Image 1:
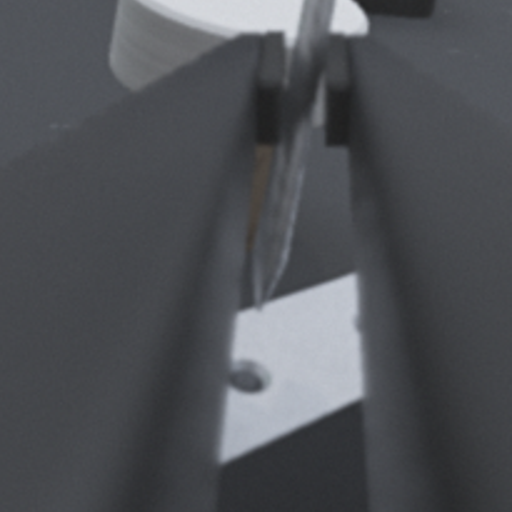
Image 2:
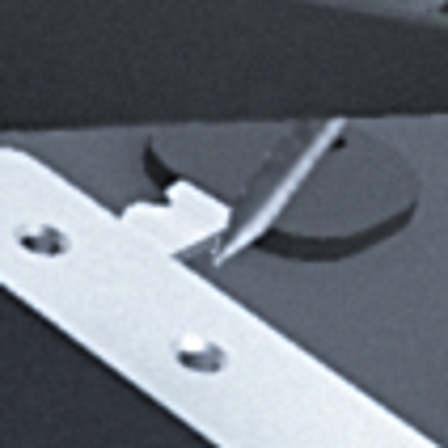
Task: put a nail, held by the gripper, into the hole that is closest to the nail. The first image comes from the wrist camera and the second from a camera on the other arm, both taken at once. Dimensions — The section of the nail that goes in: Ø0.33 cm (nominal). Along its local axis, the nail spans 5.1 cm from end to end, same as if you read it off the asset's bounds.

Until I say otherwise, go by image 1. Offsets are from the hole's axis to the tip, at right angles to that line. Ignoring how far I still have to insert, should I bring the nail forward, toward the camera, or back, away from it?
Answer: I should bring it back.
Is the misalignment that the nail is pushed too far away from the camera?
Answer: No
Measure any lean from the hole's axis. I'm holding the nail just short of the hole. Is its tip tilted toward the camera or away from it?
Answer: Toward the camera.
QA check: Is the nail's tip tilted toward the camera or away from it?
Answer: The tip is tilted 20° toward the camera.
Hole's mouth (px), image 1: (247, 376)
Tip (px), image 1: (258, 311)
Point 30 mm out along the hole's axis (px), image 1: (311, 109)
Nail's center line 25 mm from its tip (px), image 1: (308, 58)
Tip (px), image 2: (213, 262)
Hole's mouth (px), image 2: (199, 354)
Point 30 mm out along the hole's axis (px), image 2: (300, 30)
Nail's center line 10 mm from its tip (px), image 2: (287, 167)
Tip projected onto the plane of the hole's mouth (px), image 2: (186, 349)
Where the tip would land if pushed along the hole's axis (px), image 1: (241, 382)
